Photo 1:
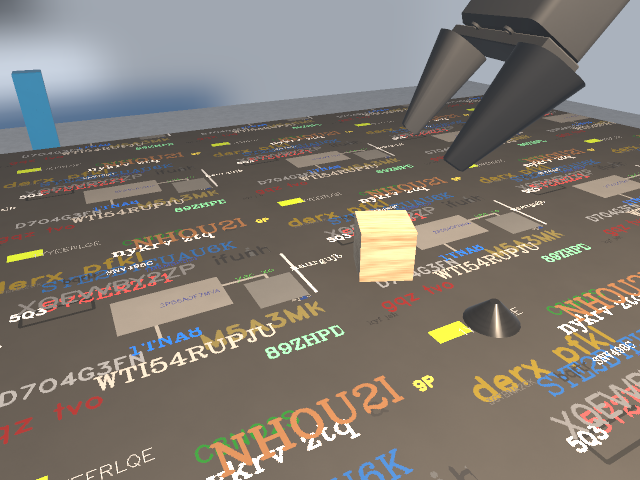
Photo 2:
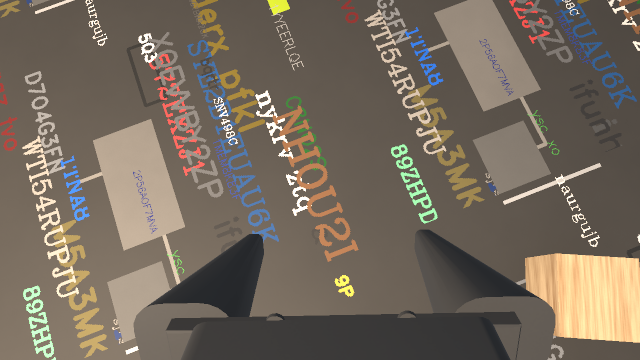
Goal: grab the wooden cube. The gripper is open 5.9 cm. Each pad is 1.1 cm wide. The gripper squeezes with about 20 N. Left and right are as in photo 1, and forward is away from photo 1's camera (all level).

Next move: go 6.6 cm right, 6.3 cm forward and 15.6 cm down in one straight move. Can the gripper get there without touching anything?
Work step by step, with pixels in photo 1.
Path of the gripper's tip: [427, 145] to [475, 316]
Height above the table: 17.0 cm to 1.4 cm
Nothing is in the way.
Answer: Yes.
